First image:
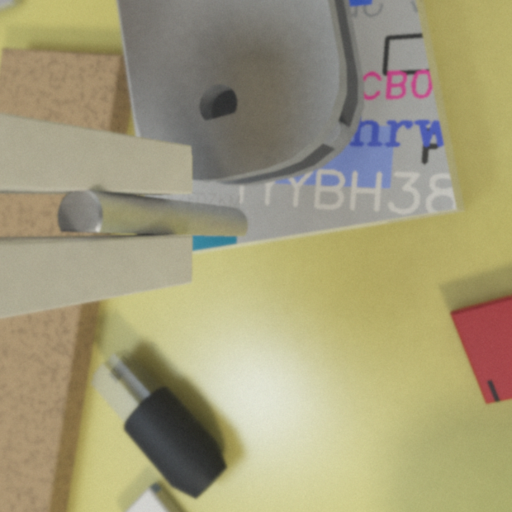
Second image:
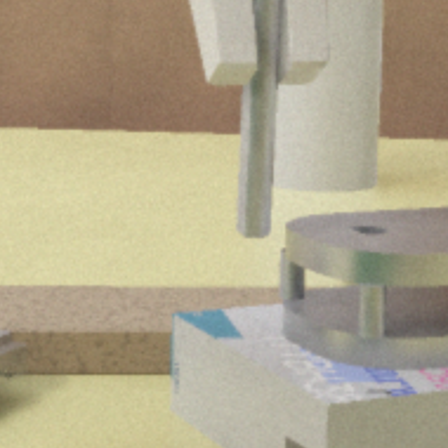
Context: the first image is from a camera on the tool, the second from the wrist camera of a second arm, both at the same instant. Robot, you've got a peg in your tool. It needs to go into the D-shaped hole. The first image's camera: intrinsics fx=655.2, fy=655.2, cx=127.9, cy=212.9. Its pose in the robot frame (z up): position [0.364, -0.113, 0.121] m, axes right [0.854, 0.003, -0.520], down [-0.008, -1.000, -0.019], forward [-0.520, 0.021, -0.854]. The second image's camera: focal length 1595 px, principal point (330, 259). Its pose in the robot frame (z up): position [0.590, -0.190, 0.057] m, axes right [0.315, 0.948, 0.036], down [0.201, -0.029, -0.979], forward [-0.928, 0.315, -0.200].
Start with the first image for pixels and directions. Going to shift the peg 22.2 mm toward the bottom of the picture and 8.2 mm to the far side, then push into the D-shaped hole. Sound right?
Not yet. That move goes the wrong way. Twist the peg 10 degrees counterclockwise, as seen from its back end. Move the peg 22.2 mm toward the top of the picture and 8.2 mm to the far side. Then slide it straight in.
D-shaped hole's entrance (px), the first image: (218, 104)
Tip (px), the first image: (231, 225)
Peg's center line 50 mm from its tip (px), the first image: (79, 216)
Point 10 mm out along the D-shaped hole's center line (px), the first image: (196, 95)
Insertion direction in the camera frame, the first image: [0.52, 0.02, 0.85]
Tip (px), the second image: (250, 234)
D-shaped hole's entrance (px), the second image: (367, 230)
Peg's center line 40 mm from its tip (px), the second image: (261, 12)
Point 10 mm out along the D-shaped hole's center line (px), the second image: (369, 177)
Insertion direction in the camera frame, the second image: [-0.04, 0.98, 0.20]
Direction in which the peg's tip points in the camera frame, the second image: [-0.06, 0.98, 0.20]
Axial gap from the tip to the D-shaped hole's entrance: 0.2 mm
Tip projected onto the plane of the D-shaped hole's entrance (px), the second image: (250, 236)
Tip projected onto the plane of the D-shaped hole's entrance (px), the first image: (231, 225)
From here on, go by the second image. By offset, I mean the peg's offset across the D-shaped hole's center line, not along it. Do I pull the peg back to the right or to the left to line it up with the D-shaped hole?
right
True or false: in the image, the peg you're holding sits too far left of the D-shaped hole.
True
